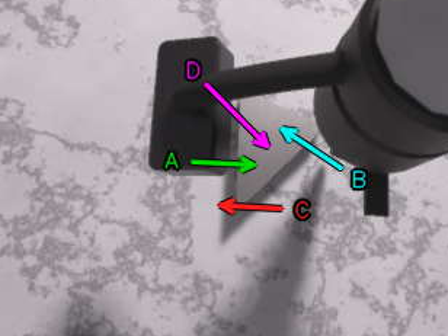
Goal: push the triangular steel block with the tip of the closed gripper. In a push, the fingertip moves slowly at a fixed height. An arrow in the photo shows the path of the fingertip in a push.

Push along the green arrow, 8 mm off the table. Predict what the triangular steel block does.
It slides, and turns counterclockwise by about 15° (seen from above).
